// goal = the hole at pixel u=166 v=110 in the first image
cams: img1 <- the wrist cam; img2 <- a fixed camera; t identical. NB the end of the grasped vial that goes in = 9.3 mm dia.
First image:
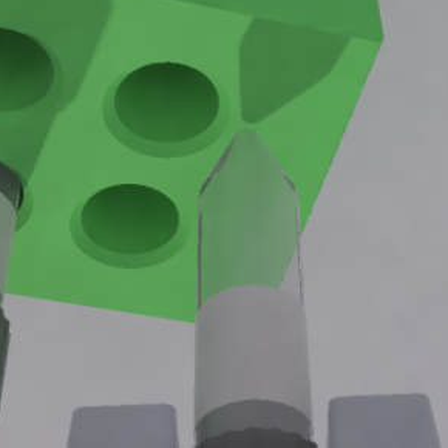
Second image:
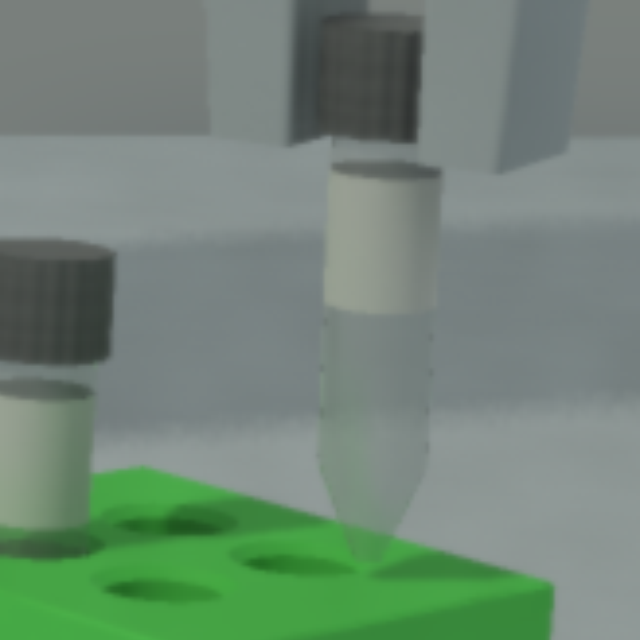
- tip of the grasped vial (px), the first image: (246, 137)
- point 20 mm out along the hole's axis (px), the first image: (160, 263)
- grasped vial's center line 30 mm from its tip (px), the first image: (252, 398)
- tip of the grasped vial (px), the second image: (367, 559)
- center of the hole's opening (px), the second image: (299, 557)
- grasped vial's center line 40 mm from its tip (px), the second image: (389, 91)
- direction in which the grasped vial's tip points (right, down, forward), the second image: [-0.05, 0.96, 0.27]
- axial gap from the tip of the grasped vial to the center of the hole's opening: 1.6 mm
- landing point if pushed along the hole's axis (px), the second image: (366, 577)
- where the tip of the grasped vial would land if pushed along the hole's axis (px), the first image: (246, 126)
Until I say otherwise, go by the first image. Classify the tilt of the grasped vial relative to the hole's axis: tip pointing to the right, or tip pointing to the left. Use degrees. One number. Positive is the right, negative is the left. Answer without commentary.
0
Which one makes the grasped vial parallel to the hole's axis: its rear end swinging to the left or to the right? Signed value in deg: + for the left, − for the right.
0
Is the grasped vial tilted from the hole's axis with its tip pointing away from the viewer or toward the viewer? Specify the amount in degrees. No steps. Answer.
toward, 3 deg
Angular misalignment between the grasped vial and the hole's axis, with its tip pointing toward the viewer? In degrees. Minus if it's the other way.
3
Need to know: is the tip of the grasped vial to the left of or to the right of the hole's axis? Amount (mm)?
right, 7.7 mm
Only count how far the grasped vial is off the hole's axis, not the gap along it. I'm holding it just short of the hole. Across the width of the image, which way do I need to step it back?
To the left.
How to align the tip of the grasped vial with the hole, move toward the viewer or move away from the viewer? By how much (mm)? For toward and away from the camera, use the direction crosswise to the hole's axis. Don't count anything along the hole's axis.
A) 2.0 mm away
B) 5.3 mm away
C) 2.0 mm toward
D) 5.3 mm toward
C
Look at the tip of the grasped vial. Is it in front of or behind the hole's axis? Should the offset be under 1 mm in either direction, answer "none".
behind
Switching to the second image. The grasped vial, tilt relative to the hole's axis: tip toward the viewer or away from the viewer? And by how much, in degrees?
away, 2 deg
